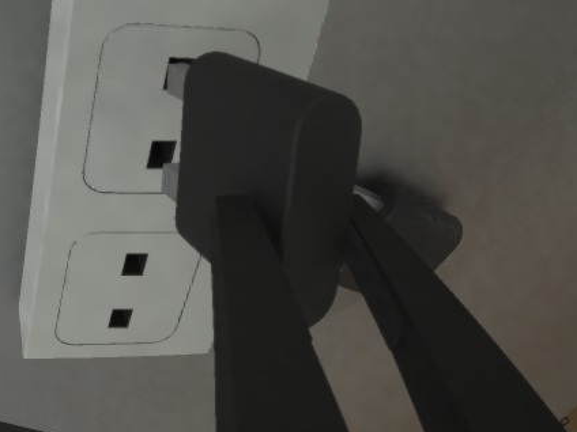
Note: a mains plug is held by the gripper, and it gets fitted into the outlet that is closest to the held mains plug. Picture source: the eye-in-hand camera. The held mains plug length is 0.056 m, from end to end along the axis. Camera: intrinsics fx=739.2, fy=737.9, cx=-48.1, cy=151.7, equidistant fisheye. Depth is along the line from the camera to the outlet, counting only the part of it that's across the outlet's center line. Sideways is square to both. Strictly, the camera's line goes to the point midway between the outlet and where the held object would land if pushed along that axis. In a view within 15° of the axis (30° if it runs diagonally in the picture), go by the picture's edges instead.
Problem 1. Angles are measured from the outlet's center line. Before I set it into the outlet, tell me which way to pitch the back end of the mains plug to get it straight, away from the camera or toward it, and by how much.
Away from the camera by 13.9°
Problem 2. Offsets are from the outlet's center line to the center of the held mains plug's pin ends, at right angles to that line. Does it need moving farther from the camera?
Yes.
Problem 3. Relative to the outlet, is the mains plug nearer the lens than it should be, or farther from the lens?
Nearer
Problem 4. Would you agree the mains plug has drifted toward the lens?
Yes
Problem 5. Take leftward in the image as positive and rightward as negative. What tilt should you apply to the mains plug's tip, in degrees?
-16.4°
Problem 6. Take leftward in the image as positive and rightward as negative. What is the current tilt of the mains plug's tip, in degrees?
16.4°
